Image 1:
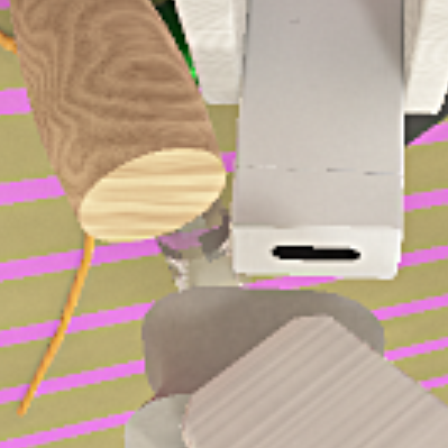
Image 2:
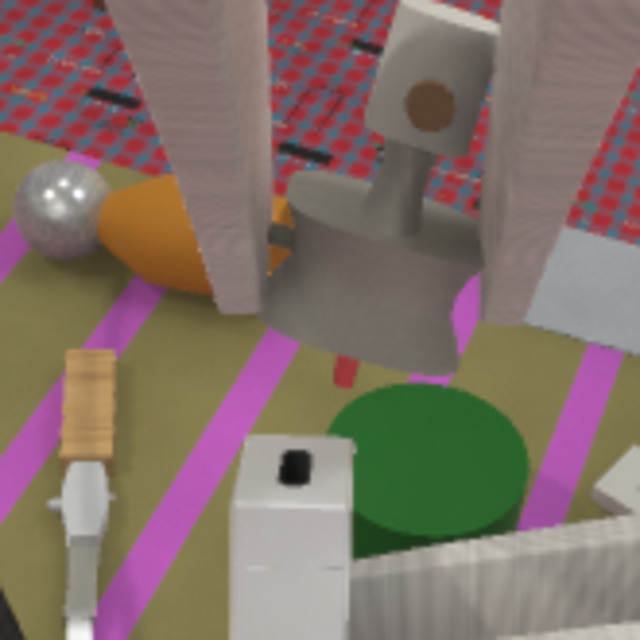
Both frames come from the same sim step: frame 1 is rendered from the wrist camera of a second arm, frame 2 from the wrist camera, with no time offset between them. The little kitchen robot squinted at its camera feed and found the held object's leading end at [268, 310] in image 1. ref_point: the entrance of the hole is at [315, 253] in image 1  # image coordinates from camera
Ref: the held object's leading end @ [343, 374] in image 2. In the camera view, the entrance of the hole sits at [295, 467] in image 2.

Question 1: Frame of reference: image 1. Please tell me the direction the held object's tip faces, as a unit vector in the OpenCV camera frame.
[0.00, -0.71, 0.71]
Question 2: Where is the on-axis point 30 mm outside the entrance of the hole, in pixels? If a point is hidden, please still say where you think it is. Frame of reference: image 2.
[301, 210]
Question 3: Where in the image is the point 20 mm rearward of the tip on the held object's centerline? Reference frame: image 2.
[392, 211]
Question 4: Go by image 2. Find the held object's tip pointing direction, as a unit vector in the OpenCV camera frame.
[-0.30, 0.90, 0.32]
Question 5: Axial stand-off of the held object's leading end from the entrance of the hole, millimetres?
10 mm
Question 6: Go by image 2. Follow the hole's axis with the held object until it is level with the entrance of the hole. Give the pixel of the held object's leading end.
[340, 452]
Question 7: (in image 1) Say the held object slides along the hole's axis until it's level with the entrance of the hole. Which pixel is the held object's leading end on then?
[272, 232]
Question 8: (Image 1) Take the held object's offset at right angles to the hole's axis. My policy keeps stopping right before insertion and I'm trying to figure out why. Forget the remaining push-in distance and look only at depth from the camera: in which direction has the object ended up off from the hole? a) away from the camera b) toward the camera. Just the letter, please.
b
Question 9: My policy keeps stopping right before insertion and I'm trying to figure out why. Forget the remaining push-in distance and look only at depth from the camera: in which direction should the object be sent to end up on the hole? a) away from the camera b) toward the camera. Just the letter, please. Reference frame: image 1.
a
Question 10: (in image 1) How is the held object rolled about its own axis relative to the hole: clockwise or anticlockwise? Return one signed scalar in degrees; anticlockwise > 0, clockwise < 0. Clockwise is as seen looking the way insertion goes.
0
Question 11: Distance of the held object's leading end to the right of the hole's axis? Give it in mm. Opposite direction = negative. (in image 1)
-5
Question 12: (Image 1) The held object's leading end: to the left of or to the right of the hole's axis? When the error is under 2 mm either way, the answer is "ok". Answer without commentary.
Left
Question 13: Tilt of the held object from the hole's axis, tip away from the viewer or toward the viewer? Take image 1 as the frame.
Away
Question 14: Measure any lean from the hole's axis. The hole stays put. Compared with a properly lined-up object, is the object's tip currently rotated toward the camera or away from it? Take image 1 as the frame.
The tip is rotated 14° away from the camera.
